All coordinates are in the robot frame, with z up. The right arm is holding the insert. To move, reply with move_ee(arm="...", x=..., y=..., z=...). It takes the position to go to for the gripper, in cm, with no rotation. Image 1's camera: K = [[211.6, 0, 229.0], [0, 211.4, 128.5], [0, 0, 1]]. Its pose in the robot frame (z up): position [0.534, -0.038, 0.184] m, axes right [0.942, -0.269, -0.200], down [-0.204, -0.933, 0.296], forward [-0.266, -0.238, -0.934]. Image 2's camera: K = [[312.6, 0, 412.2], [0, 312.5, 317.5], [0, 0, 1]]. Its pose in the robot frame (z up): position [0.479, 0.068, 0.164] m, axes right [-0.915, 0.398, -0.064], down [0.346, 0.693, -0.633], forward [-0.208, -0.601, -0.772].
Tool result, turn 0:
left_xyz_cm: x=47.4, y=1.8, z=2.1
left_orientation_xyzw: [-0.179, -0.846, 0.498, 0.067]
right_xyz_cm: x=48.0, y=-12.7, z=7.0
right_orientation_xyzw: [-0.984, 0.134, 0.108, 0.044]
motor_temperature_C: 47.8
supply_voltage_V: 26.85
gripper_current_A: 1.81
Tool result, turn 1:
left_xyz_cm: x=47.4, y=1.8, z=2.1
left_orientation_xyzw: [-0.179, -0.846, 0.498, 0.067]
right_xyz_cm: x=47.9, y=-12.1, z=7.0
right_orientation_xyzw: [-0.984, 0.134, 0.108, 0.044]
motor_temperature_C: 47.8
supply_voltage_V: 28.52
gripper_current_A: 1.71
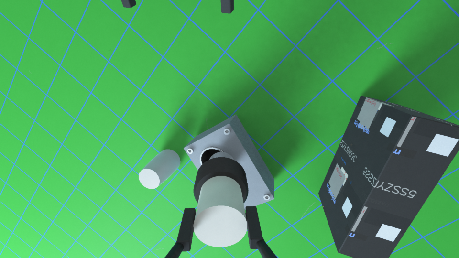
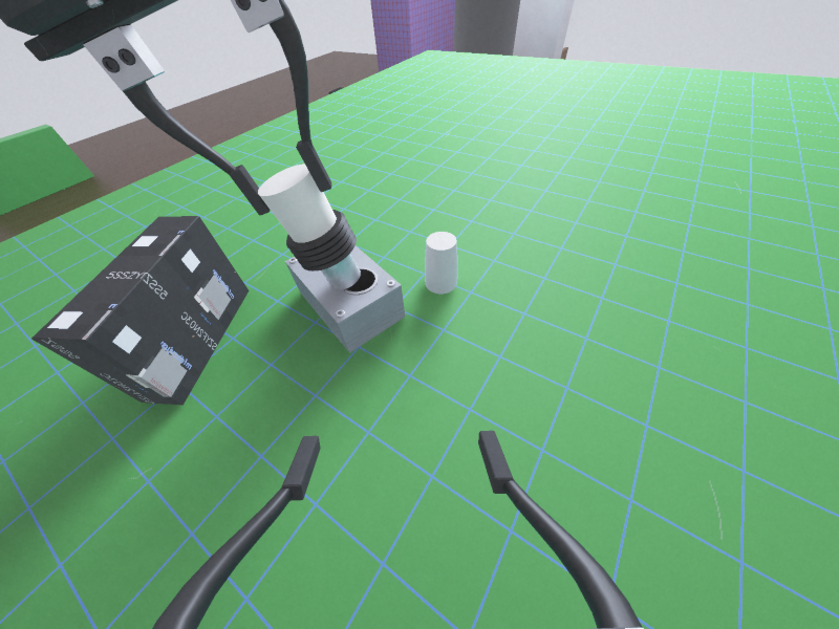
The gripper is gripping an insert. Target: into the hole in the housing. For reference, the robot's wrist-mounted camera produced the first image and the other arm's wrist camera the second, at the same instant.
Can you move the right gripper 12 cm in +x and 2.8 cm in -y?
move_ee(arm="right", x=59.9, y=-14.9, z=7.0)
